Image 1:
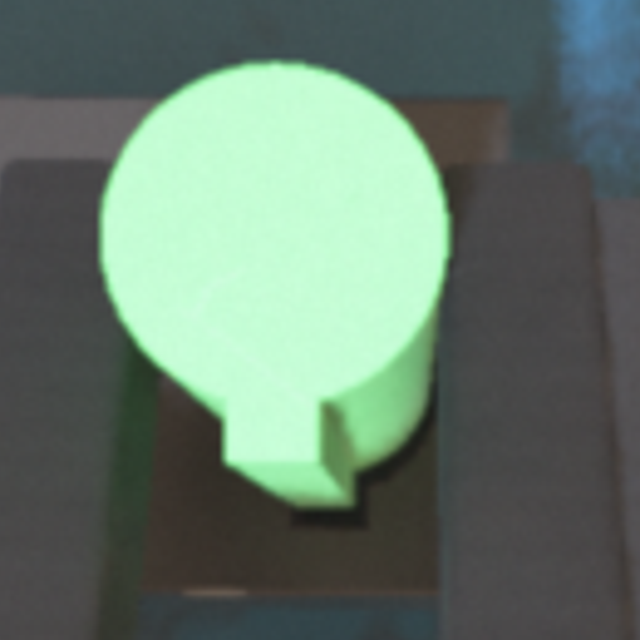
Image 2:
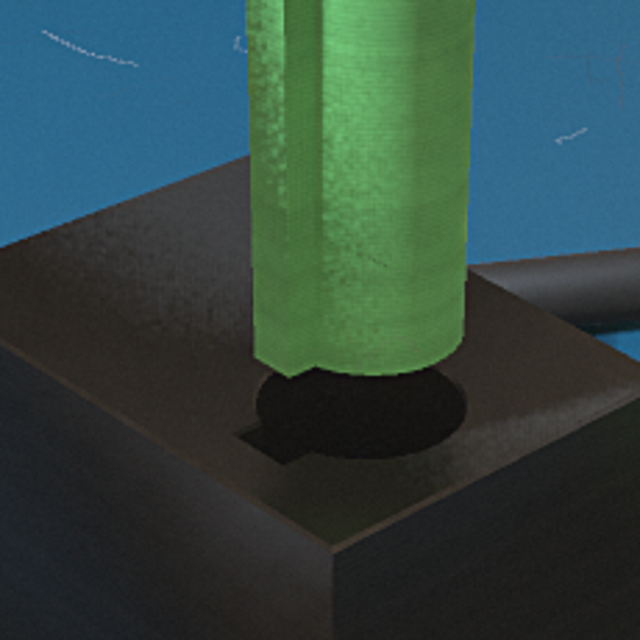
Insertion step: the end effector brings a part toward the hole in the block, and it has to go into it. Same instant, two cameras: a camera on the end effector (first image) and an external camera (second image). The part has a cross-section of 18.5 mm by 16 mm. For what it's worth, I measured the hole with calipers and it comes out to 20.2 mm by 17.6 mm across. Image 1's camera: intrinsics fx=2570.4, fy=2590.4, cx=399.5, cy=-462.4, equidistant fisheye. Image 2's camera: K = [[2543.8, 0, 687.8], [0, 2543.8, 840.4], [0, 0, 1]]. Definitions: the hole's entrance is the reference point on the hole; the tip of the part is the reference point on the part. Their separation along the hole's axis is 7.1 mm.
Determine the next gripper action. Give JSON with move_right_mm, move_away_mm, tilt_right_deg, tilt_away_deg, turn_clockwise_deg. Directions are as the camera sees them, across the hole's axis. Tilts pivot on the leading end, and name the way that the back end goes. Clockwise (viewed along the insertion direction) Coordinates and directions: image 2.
{"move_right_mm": -0.5, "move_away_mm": -0.4, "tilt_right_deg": 0, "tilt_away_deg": 0, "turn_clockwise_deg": 0}
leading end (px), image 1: (326, 371)
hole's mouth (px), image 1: (328, 385)
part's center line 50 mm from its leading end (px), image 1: (300, 304)
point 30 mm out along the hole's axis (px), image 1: (316, 354)
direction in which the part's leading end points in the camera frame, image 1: [0.00, 0.39, 0.92]
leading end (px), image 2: (367, 325)
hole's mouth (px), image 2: (360, 400)
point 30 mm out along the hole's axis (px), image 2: (363, 64)
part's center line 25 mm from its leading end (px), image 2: (370, 37)
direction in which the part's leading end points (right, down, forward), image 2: [-0.09, 0.75, 0.65]
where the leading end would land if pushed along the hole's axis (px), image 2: (366, 398)
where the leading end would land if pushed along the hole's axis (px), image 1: (329, 377)
